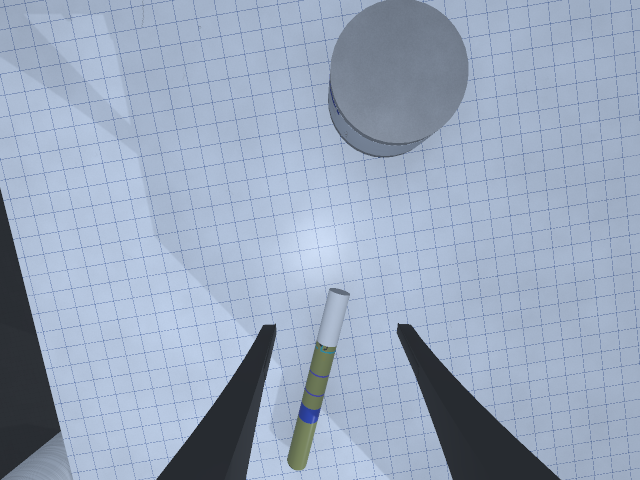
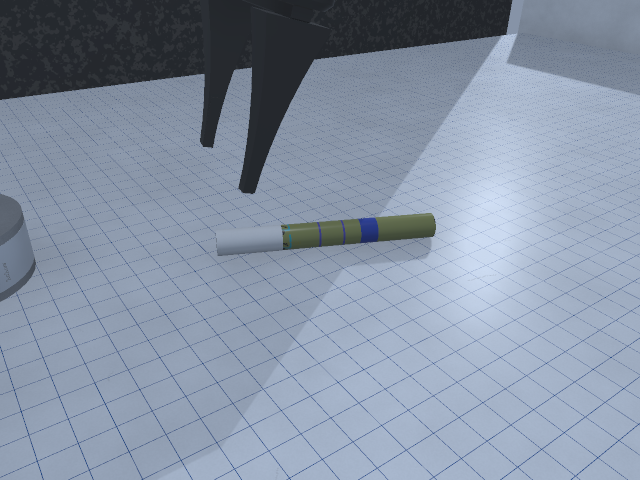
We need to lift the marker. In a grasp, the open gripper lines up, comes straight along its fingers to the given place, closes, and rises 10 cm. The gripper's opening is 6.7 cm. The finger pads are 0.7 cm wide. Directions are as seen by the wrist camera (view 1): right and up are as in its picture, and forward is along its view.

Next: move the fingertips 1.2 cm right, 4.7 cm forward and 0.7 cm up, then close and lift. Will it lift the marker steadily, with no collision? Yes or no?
No

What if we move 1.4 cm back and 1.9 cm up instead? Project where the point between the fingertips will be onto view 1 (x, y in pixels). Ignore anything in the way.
(338, 300)

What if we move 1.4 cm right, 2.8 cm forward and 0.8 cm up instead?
(354, 301)

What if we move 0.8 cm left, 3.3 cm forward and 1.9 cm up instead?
(321, 283)

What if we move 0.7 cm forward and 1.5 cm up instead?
(336, 299)
